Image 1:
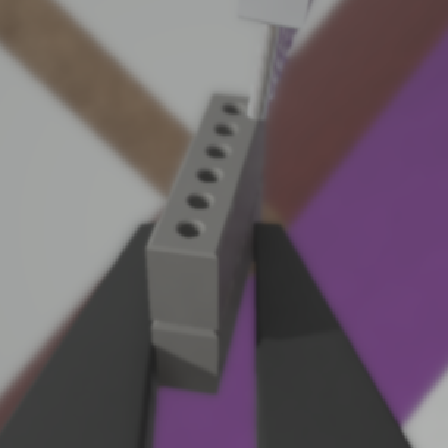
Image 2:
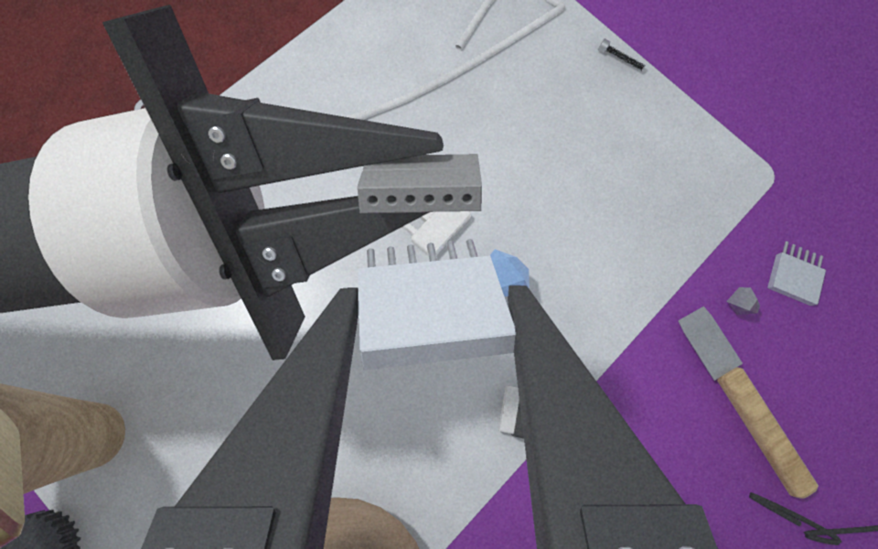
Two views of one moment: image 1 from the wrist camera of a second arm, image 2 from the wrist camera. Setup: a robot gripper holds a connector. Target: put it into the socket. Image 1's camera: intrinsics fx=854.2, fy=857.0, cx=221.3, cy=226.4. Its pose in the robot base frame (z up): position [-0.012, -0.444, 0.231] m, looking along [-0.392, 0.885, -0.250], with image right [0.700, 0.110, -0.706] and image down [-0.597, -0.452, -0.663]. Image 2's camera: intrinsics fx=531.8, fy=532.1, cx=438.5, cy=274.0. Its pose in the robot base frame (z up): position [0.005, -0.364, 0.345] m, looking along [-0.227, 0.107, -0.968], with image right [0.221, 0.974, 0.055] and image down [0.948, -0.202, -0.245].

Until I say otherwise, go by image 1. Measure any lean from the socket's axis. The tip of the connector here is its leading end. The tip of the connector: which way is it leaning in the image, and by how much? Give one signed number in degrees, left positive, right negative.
7°
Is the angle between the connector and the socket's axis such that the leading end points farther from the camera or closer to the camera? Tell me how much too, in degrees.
Closer, 7°
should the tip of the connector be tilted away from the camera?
yes
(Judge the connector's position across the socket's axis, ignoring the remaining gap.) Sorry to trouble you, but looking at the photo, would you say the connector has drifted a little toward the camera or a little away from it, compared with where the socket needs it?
toward
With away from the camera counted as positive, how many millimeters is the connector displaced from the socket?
-0.8 mm
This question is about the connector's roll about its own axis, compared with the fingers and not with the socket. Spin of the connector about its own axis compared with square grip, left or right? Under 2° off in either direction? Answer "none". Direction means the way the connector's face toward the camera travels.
none
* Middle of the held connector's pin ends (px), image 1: (275, 69)
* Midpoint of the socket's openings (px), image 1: (213, 162)
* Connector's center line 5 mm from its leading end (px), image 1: (282, 26)
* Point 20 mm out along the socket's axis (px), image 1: (213, 7)
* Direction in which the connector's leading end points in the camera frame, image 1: [-0.13, 0.84, 0.53]
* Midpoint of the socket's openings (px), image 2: (419, 199)
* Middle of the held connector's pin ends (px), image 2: (420, 246)
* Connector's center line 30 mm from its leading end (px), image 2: (435, 329)
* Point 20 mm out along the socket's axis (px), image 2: (416, 236)
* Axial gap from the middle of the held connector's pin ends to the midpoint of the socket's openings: 13.1 mm
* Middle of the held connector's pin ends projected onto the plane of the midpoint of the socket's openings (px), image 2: (422, 222)
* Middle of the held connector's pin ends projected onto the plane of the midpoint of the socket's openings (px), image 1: (270, 167)
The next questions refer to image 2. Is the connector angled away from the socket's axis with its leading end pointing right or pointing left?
Left
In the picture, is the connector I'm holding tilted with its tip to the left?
Yes
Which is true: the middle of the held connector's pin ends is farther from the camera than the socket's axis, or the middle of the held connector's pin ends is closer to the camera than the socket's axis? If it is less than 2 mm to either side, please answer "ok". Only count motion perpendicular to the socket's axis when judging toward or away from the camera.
Farther
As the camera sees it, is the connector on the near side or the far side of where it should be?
the far side
